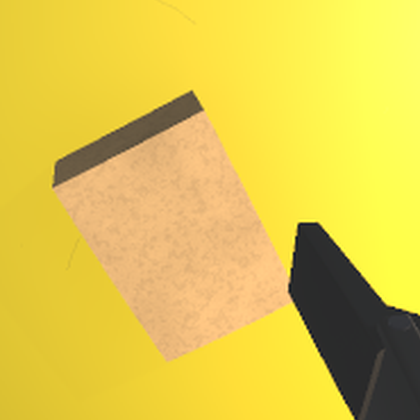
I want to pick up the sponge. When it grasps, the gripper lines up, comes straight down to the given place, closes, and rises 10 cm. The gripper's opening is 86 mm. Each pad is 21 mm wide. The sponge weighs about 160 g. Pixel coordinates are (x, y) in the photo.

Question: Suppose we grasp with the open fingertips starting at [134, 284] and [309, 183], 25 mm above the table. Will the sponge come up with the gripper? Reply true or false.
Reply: false
